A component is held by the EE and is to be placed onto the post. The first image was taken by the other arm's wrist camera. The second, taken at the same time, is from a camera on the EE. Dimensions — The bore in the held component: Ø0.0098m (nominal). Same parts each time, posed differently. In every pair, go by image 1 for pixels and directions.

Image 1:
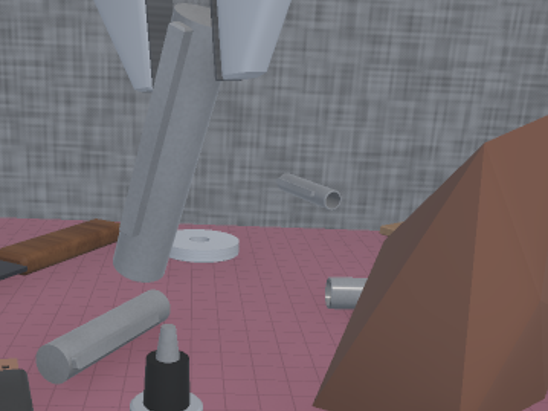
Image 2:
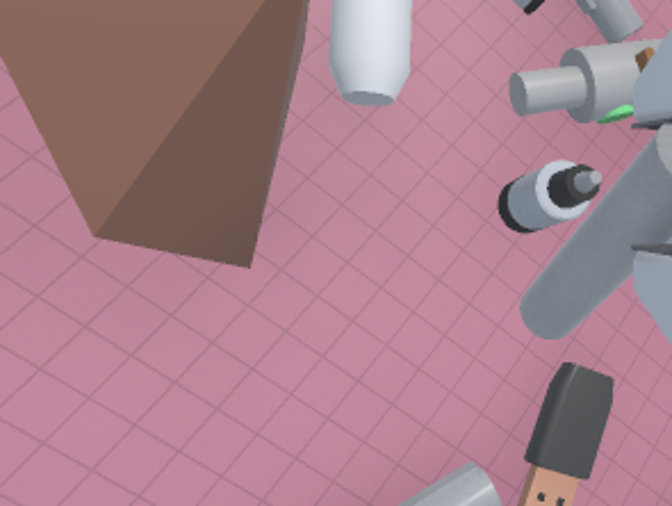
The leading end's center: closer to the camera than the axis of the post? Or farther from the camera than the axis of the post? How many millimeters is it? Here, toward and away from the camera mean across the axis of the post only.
29.3 mm farther

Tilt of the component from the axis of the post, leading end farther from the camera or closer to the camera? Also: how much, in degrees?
17° farther
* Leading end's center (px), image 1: x=138, y=267
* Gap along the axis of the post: 2.1 mm

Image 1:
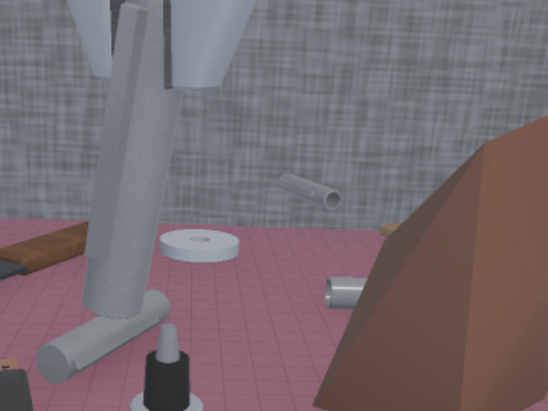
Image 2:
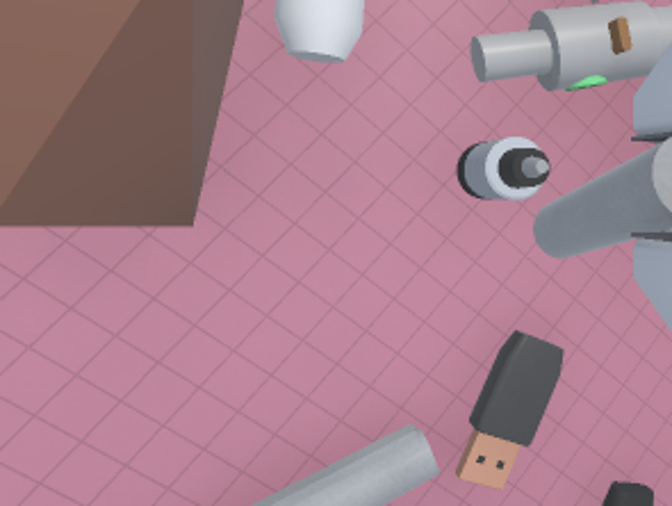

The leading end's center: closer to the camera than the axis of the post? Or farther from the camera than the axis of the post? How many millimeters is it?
7.9 mm farther

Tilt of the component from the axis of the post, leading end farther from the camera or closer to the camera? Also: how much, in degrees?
6° farther
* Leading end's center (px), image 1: x=112, y=304
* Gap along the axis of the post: 1.2 mm

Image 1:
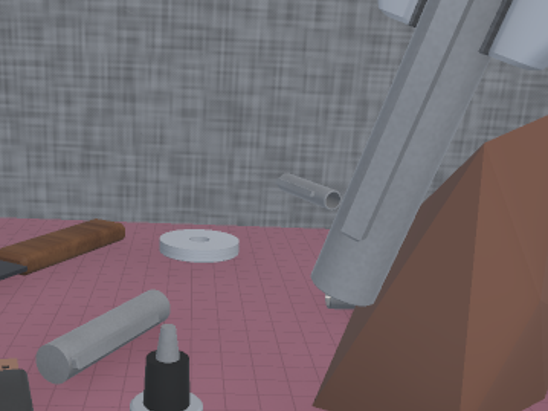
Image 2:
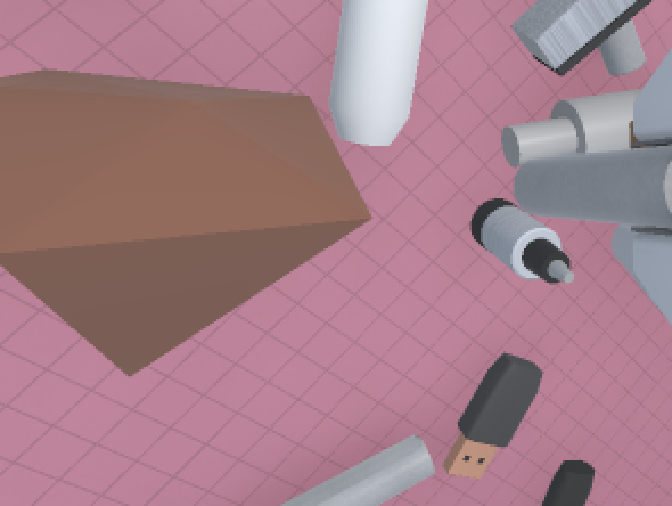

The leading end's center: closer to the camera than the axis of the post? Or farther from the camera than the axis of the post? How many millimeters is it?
4.7 mm closer

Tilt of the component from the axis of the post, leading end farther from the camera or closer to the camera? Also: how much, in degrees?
6° farther
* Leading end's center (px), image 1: x=342, y=288
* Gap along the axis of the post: 11.0 mm

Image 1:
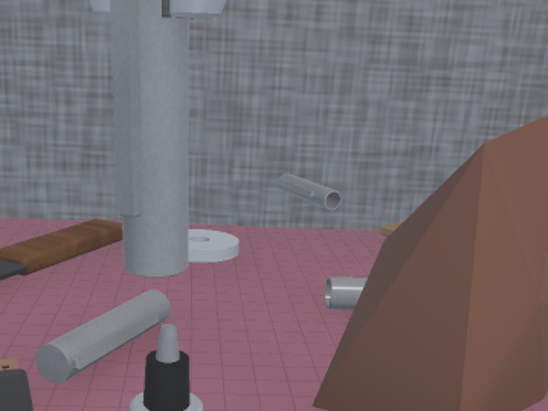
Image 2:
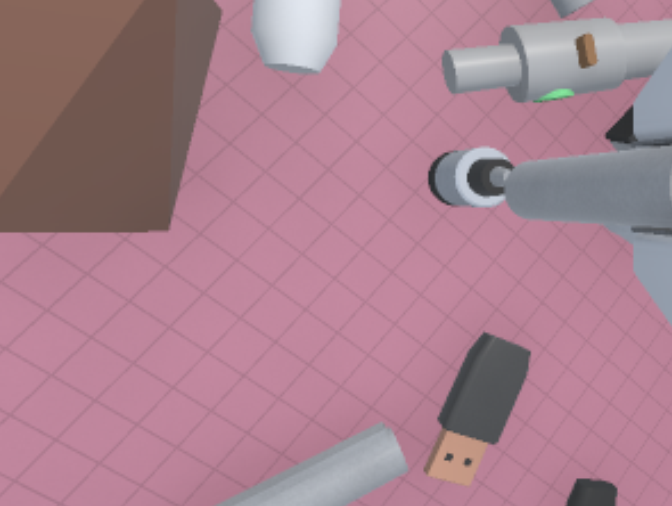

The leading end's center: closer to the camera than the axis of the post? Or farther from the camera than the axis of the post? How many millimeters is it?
1.7 mm farther

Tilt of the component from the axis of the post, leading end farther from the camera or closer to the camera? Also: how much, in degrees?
2° farther
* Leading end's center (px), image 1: x=156, y=266
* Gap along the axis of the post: 10.9 mm

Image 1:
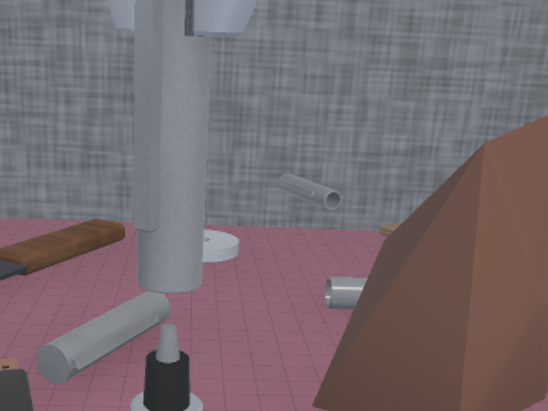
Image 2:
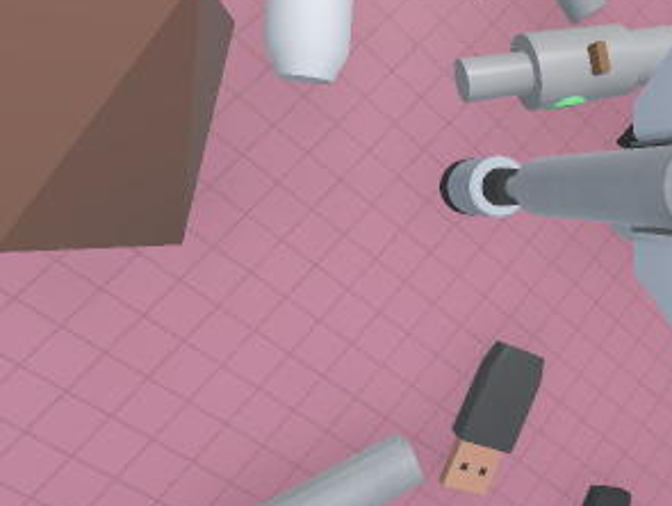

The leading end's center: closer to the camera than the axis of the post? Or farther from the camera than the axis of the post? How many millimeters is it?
0.0 mm

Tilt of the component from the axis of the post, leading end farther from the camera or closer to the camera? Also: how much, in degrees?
0°
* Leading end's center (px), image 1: x=169, y=283
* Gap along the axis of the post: 8.4 mm

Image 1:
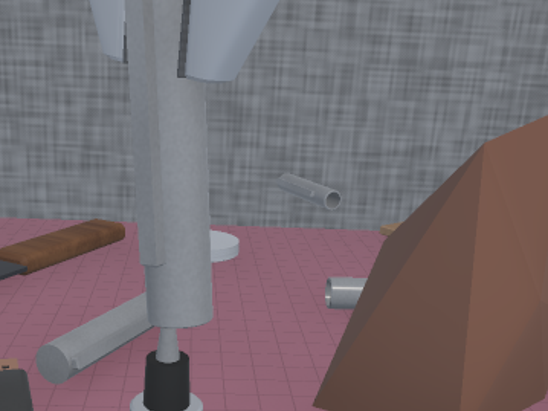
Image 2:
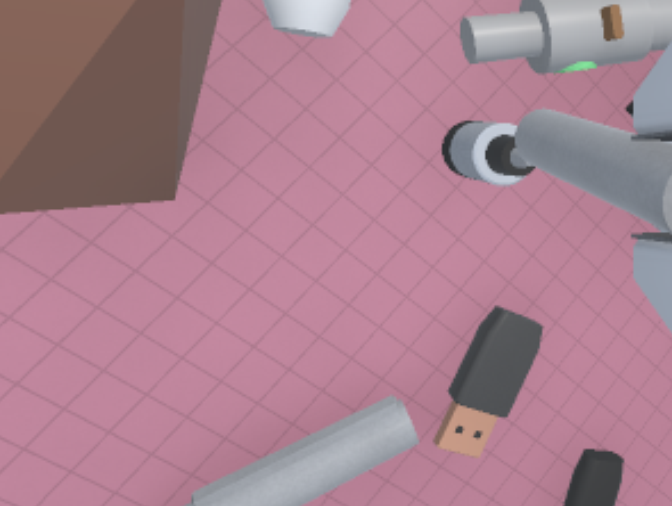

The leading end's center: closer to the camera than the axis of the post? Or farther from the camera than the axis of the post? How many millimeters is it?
4.0 mm closer

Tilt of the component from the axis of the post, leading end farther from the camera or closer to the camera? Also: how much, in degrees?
5° closer
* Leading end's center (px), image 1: x=180, y=319
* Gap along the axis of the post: 3.1 mm
